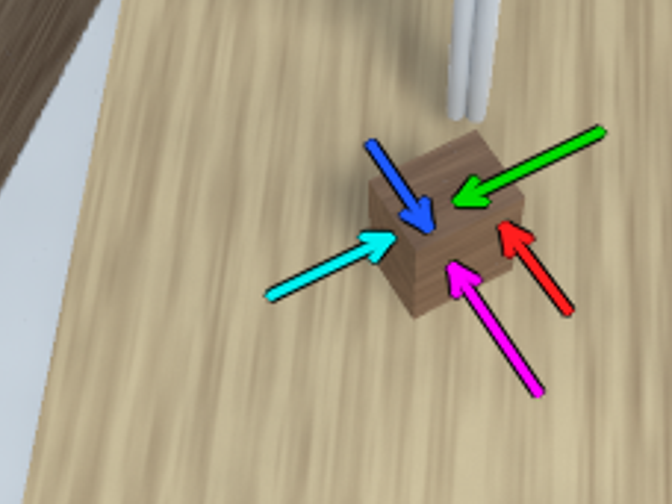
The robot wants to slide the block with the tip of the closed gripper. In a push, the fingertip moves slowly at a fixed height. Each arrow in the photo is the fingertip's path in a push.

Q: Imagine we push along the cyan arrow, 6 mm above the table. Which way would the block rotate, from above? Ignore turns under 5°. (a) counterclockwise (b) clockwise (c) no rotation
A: b
